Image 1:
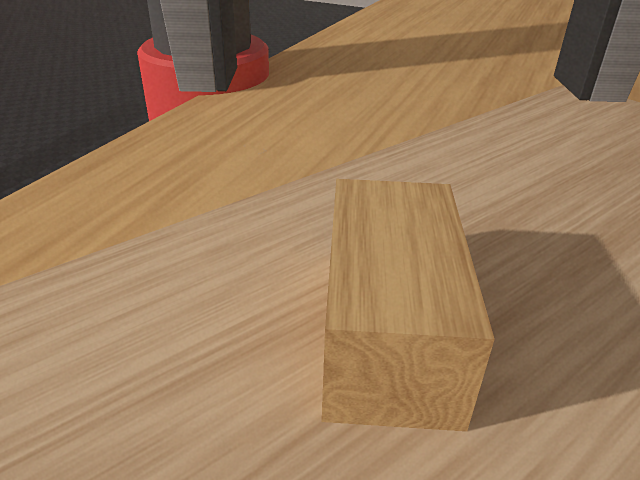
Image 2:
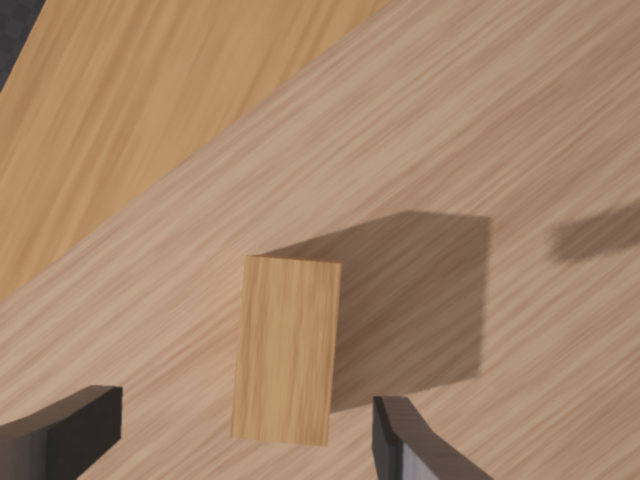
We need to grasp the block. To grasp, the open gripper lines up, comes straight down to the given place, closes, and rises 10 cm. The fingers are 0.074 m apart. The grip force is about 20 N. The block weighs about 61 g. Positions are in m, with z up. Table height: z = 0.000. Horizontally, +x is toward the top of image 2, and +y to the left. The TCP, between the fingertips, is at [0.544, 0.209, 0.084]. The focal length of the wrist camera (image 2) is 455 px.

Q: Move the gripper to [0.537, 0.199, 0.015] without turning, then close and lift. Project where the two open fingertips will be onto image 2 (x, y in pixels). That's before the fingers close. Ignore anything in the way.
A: [215, 372] and [380, 378]

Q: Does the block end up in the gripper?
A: Yes

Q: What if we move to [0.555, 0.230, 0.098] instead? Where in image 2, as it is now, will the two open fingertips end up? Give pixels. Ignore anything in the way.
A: [22, 391] and [296, 401]

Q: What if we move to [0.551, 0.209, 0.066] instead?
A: [148, 372] and [367, 380]
